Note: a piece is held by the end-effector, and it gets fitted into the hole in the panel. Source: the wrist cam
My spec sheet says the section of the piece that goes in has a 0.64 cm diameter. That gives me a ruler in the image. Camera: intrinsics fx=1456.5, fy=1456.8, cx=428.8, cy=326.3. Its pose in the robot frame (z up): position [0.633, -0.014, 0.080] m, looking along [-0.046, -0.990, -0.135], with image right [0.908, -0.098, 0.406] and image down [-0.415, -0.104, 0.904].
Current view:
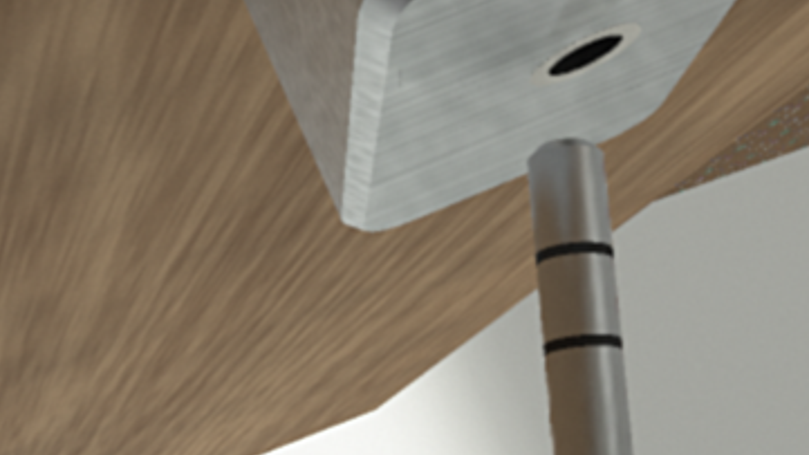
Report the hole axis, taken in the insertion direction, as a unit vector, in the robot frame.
[0.00, 0.00, -1.00]
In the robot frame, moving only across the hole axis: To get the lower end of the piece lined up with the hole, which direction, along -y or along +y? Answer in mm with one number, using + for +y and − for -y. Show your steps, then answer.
Move right ≈ 4.8 mm, along [0.99, 0.11, 0.00]
Move farther from the camera ≈ -0.9 mm, along [0.11, -0.99, 0.00]
y: 4.8 × 0.11 + -0.9 × -0.99 = 1.4 mm
Answer: 1.4
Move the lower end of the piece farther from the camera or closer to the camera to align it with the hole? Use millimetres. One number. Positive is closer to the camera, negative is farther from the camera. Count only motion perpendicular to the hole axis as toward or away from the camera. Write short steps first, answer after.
Tip at (564, 147), hole at (585, 55)
Gap along the axis ≈ 6.0 mm
Pushed straight in, it lands at (534, 83)
Its miss has a component of 2.9 px farther from the camera
Scale that way ≈ 3.09 px/mm
Offset = 2.9 / 3.09 = 0.9 mm
Answer: 0.9
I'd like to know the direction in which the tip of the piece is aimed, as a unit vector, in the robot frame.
[0.33, -0.10, -0.94]
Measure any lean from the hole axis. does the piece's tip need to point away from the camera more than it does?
no
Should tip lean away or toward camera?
toward
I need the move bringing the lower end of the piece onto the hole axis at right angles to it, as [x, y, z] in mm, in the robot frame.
[4.6, 1.5, 0.0]
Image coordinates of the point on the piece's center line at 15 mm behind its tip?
(580, 324)
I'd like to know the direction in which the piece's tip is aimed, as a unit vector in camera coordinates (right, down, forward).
[-0.07, -0.97, 0.21]
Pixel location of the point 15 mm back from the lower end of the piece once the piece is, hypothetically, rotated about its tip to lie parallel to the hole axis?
(641, 311)
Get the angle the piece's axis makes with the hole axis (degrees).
20
